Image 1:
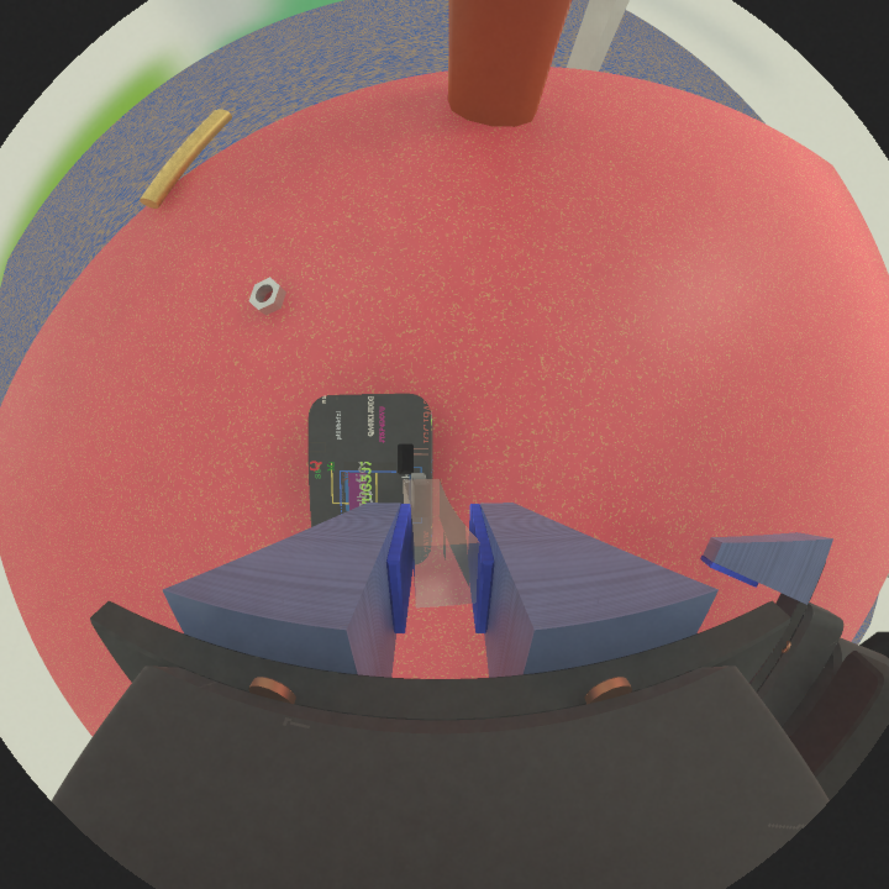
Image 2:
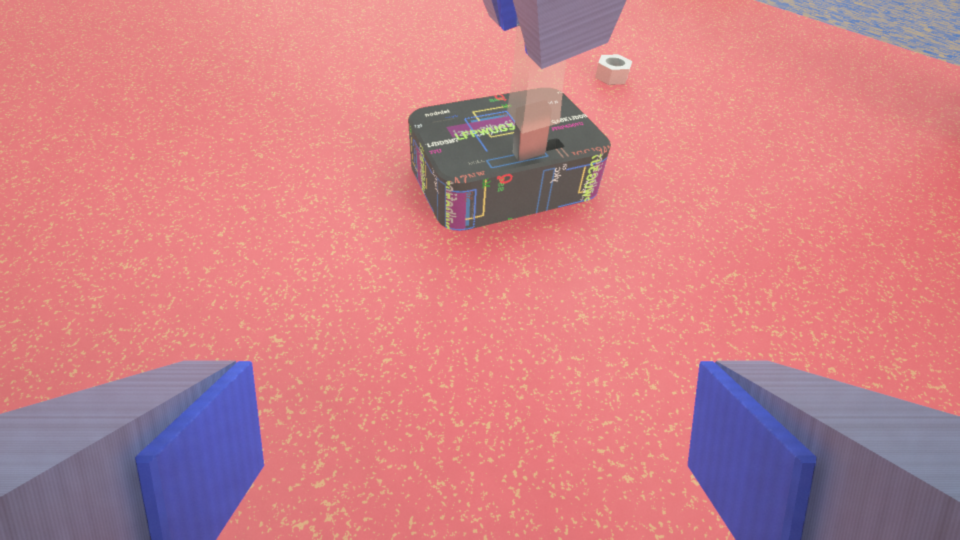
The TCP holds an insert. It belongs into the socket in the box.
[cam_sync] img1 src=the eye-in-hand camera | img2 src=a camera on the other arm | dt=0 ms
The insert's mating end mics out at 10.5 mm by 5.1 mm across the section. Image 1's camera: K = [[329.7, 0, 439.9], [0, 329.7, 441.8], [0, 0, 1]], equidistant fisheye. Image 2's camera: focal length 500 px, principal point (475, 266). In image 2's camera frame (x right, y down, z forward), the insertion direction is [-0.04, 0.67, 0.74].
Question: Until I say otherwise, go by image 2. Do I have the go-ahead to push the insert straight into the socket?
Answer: Not yet. Swing the insert's back end 10° farther from the camera, pivoting on its tip. Shift the insert 6.1 mm right and 9.2 mm farther from the camera. Then guide it straight in.
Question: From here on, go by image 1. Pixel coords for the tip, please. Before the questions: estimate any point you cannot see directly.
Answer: (417, 486)
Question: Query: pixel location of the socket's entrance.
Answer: (405, 459)
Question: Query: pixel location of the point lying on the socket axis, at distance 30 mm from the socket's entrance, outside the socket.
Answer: (394, 465)
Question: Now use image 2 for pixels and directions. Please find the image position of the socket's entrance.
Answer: (547, 145)
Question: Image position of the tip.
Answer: (528, 153)
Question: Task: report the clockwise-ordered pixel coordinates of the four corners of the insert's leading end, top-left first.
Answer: (512, 152), (539, 144), (545, 153), (518, 161)
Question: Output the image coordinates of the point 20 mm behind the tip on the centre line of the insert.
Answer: (534, 106)
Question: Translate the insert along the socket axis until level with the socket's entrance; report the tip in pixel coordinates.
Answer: (528, 157)
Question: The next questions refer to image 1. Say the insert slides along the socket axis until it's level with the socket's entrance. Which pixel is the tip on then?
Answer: (417, 485)
